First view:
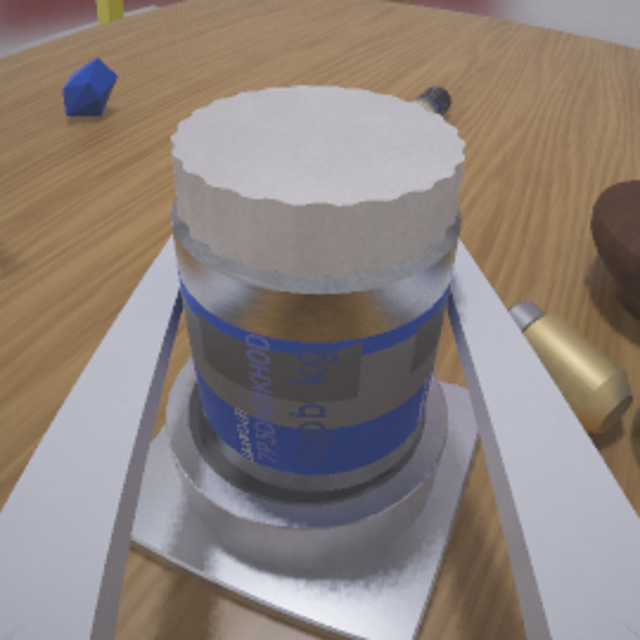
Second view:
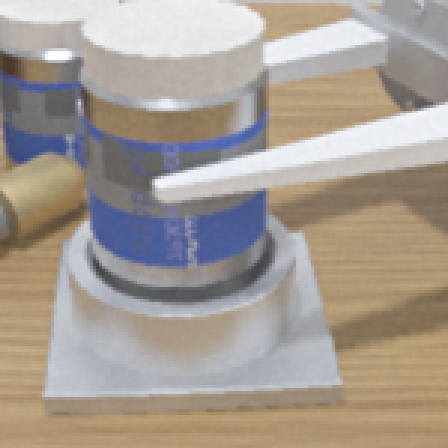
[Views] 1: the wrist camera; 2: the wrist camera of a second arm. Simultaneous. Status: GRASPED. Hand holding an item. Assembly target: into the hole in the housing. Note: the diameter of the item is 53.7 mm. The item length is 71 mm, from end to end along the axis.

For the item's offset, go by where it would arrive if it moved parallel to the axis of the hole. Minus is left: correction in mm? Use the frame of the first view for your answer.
-1.7 mm
